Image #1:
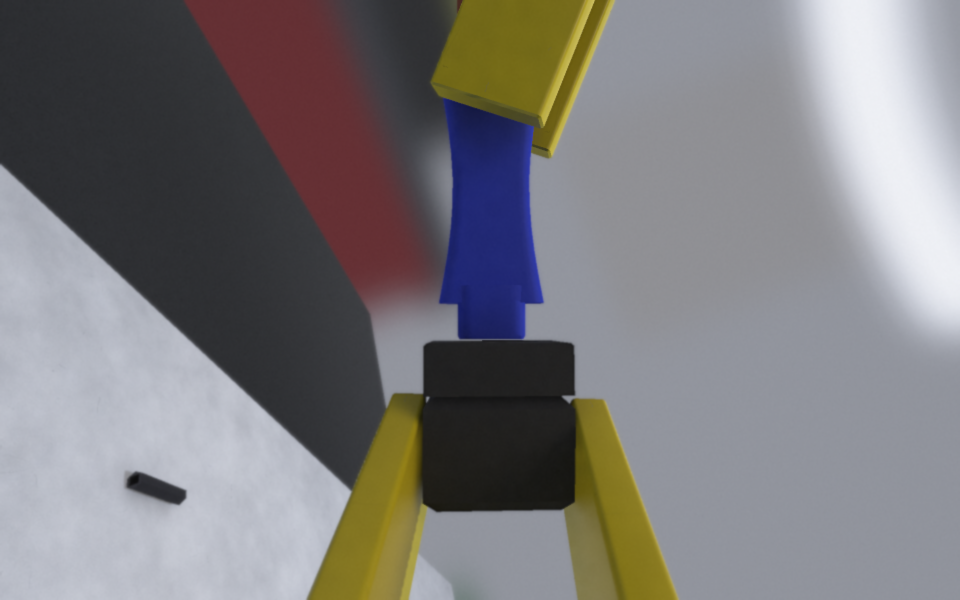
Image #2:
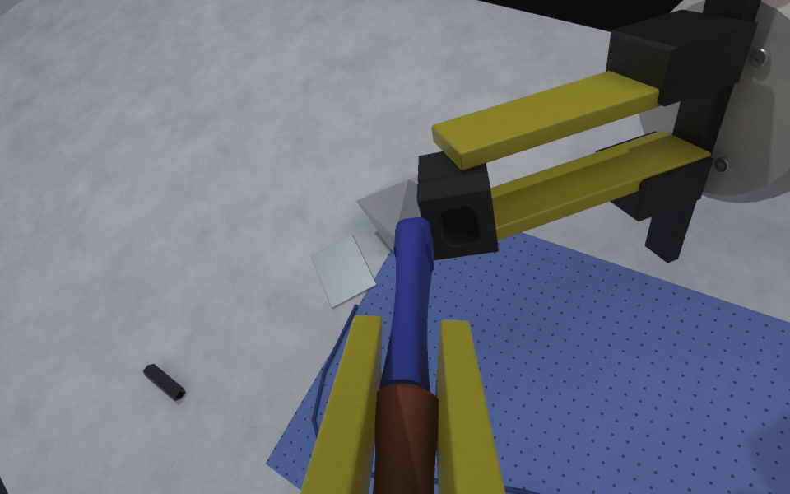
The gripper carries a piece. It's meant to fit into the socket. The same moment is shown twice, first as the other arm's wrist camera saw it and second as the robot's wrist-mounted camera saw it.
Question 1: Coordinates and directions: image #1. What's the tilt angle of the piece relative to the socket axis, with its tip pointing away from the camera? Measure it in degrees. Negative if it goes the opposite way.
0
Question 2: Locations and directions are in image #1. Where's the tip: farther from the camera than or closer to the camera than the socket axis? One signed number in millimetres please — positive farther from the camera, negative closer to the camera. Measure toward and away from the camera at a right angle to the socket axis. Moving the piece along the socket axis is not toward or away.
12
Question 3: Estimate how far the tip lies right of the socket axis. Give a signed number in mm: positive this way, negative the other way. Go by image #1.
-1
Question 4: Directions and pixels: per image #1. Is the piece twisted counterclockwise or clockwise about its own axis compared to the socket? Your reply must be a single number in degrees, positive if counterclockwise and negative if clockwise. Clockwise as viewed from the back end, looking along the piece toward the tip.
-3
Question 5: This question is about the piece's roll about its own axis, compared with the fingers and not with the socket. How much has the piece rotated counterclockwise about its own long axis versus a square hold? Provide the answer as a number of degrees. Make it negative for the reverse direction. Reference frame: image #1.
11
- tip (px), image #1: (491, 338)
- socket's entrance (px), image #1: (495, 341)
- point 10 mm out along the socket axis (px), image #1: (495, 279)
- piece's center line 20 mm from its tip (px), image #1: (491, 230)
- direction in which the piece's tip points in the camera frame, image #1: [0.00, 1.00, -0.06]
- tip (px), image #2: (415, 234)
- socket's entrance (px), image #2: (459, 227)
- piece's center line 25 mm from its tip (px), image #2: (411, 307)
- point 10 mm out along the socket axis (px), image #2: (461, 253)
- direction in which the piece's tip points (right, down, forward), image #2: [0.06, -0.66, 0.75]
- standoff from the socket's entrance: 0 mm
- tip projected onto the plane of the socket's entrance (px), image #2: (415, 234)
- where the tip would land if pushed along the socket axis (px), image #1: (491, 339)
